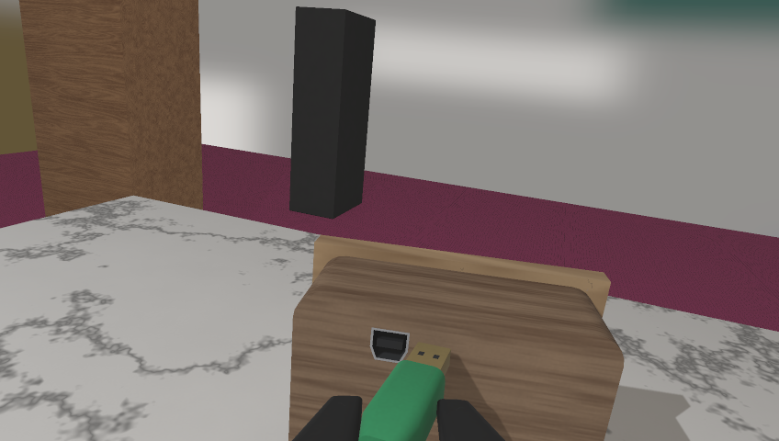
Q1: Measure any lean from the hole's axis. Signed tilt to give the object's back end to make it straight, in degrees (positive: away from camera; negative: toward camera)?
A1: +4°

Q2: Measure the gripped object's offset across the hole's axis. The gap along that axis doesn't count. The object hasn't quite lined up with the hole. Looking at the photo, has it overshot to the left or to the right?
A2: It has overshot to the right.

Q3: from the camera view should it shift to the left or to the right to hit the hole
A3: to the left

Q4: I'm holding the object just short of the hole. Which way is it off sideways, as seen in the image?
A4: Right.

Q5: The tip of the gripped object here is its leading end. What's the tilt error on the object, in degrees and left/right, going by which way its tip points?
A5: 12° right
